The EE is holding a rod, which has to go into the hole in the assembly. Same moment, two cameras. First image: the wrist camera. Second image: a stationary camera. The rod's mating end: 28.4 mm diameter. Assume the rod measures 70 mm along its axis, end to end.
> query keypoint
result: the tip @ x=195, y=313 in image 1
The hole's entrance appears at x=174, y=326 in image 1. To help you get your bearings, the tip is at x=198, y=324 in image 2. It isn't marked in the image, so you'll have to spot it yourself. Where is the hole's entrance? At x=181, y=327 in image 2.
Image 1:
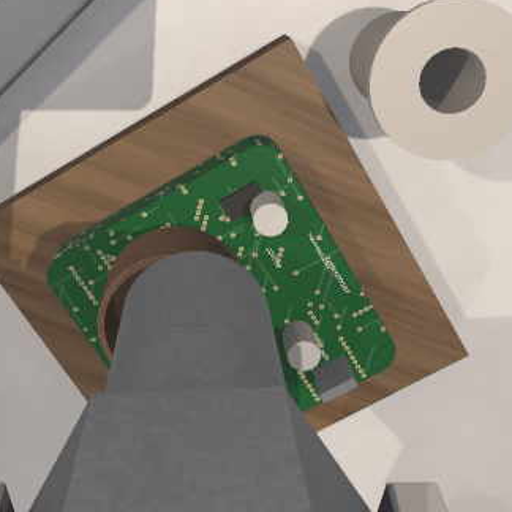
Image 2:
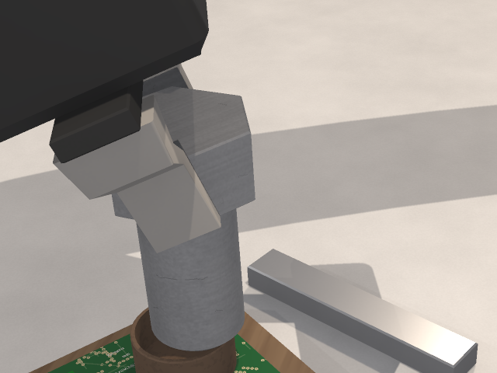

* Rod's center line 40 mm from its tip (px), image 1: x=195, y=468
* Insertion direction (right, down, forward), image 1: [0.00, -0.24, 0.97]
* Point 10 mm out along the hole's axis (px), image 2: x=178, y=301
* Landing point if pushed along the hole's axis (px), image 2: x=199, y=334
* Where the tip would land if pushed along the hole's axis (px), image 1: x=195, y=302
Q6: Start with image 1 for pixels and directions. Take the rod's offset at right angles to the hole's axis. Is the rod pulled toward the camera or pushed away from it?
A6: pulled
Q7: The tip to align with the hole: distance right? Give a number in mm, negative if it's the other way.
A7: -4.2
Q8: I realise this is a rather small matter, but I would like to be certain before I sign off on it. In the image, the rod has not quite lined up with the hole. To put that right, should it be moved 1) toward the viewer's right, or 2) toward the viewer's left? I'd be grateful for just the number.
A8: 2
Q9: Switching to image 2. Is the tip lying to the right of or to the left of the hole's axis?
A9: Right
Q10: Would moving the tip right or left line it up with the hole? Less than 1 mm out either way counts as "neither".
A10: Left
